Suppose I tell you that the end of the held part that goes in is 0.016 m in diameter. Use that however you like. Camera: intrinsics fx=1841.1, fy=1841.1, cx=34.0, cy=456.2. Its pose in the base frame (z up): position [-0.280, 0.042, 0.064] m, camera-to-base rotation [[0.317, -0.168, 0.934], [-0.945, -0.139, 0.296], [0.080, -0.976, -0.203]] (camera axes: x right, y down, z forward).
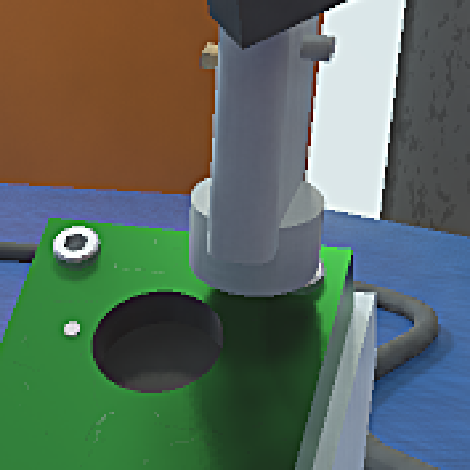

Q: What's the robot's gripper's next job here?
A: Swing the held part's back end 9° left and 19° to the near side, pivoting on its tip. Shift the held part 13 mm left and 6 mm to the near side. Then guide it straight in.
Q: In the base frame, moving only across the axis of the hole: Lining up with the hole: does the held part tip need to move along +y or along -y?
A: +y
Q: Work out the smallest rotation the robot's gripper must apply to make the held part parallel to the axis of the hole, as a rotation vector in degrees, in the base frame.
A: [-2, -21, -2]
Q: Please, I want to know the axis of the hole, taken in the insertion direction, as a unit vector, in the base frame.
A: [0.69, 0.00, -0.73]
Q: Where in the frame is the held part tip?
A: (252, 266)
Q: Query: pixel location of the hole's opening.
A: (157, 340)
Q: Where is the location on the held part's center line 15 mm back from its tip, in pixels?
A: (261, 153)
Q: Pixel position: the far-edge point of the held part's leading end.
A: (244, 237)
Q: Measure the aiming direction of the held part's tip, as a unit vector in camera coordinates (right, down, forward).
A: [0.00, 0.83, 0.56]
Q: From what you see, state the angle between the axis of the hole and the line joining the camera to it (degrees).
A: 41°
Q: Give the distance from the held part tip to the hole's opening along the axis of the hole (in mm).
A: 5 mm
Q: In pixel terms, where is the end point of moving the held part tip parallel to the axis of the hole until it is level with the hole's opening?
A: (255, 291)
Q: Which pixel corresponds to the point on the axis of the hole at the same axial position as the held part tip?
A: (153, 316)
